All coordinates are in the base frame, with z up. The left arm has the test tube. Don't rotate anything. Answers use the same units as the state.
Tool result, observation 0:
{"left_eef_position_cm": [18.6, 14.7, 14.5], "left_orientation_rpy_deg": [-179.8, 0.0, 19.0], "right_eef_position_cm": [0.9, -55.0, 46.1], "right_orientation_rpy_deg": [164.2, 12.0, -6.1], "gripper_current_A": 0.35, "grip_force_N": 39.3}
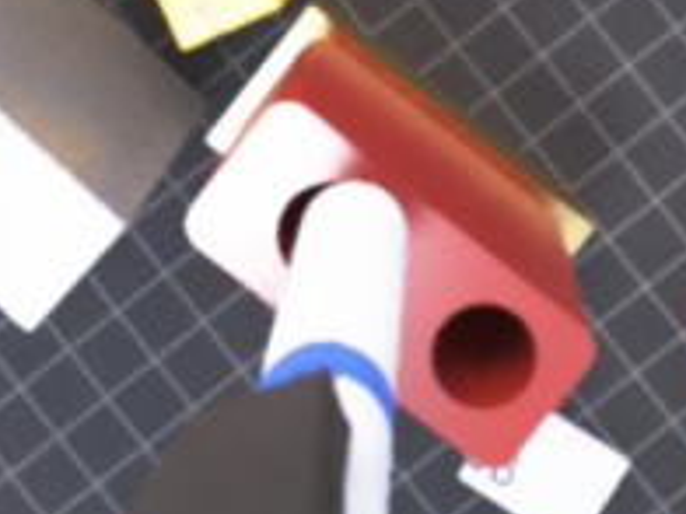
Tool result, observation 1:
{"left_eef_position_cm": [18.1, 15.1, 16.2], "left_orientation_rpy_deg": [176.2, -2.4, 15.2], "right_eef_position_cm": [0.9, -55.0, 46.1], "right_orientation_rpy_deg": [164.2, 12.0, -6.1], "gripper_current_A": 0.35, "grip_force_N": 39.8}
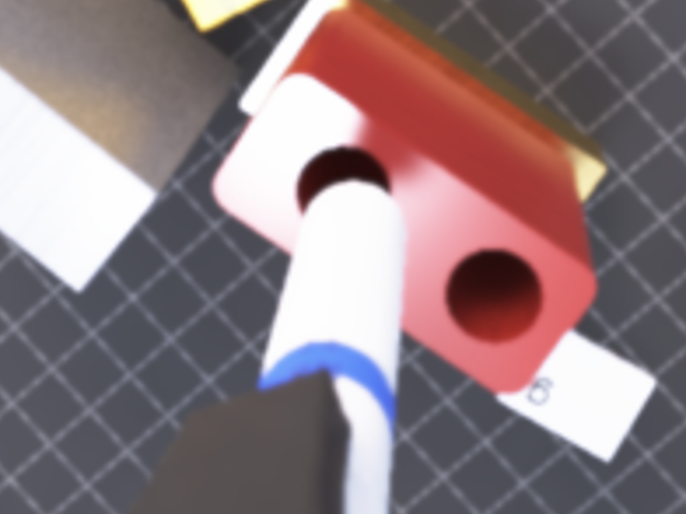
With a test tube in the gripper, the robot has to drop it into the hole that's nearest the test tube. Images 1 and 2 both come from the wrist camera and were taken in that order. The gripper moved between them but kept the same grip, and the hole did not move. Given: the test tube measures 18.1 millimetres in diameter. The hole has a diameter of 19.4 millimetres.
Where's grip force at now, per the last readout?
39.8 N
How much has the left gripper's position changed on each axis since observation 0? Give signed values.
[-0.5, 0.4, 1.7]
